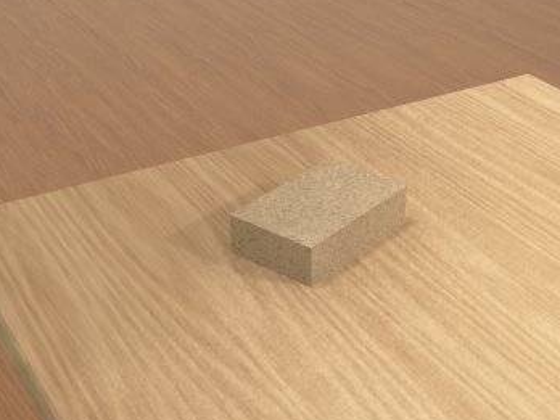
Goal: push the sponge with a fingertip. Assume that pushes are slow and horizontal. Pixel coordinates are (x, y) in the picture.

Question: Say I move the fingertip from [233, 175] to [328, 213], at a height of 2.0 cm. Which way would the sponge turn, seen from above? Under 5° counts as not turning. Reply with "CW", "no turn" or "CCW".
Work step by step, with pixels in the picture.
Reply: In the picture, it goes mostly right.
The center of mass is at [320, 218]. Projected to the push's height, it's at [320, 211].
The push's line passes through the center of mass.
Pushing right, through the center of mass, slides it with almost no turn.
Answer: no turn
